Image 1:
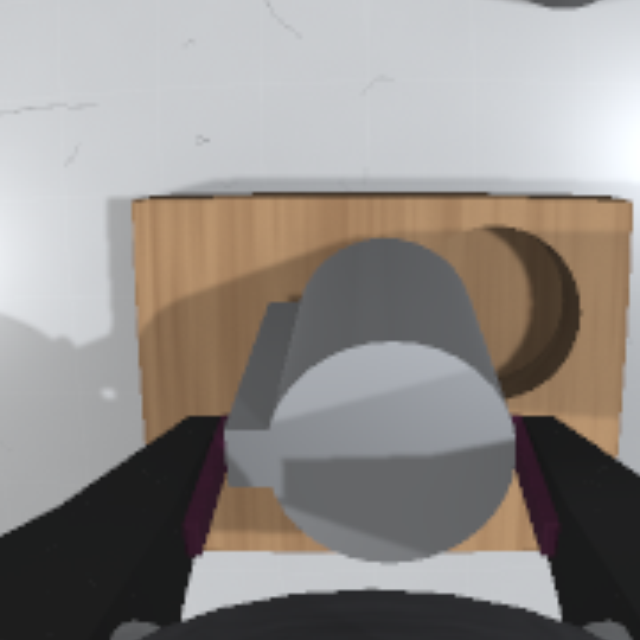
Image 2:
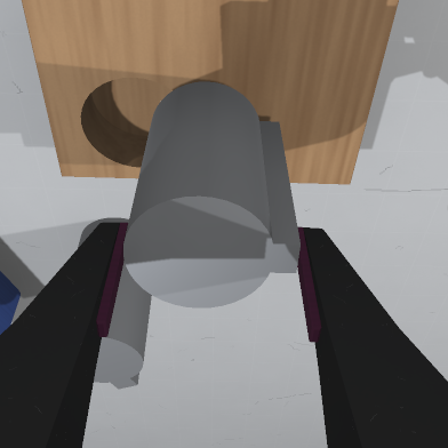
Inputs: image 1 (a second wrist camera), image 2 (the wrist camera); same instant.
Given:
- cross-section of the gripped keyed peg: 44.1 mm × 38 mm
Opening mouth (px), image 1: (493, 314)
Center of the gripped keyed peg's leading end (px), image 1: (385, 323)
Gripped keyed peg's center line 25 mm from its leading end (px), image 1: (387, 366)
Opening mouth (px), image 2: (137, 125)
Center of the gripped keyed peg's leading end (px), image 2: (205, 132)
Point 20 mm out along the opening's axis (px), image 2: (130, 163)
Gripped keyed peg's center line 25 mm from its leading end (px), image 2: (203, 172)
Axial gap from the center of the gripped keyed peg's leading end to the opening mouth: 4.0 mm
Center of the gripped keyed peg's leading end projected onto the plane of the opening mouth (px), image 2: (206, 125)
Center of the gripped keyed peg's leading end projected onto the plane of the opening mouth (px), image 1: (385, 319)
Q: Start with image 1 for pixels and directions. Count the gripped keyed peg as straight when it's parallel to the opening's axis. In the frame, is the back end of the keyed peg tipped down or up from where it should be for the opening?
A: down
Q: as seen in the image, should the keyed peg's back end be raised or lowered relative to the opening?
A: it should be raised.
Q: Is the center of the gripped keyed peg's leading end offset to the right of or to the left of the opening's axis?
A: Left
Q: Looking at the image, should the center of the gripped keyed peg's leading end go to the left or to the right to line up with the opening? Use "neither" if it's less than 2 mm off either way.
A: Right
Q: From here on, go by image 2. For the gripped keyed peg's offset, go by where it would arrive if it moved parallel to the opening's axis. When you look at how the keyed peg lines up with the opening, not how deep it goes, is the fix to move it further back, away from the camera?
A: Yes
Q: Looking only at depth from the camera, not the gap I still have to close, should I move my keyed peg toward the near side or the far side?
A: Toward the far side.
